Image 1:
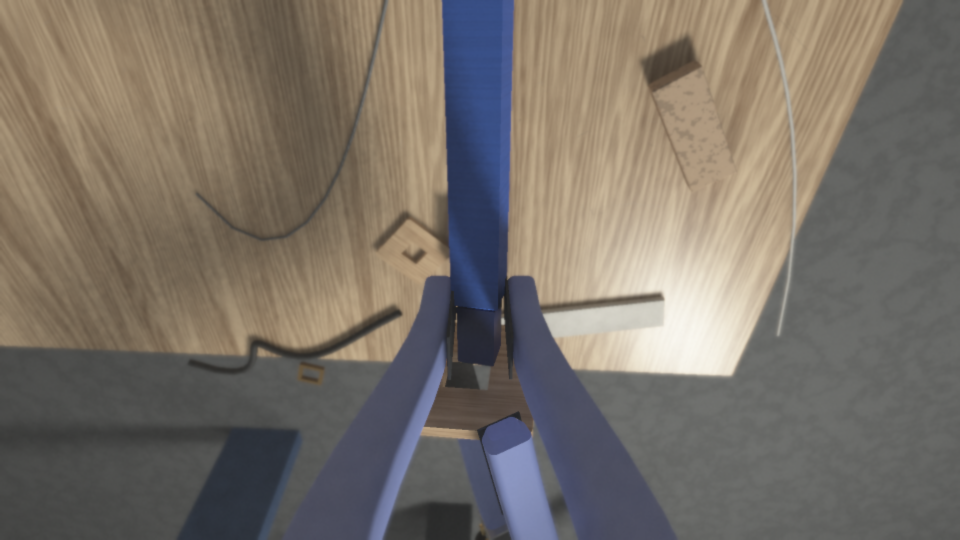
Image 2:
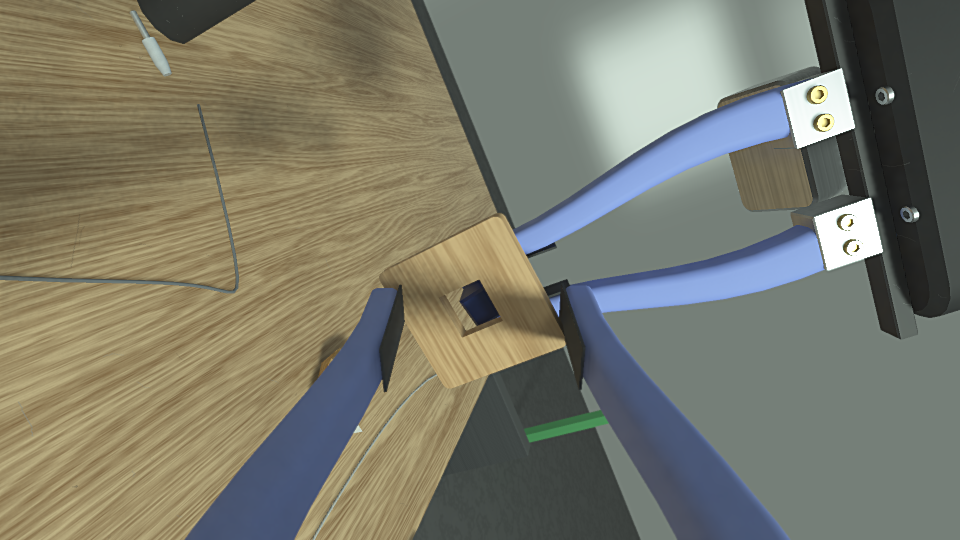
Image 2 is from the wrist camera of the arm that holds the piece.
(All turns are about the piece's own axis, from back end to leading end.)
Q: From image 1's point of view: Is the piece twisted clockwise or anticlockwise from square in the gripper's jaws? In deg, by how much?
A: 29° clockwise

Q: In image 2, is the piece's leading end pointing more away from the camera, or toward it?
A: away

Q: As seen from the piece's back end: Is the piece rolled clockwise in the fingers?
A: no
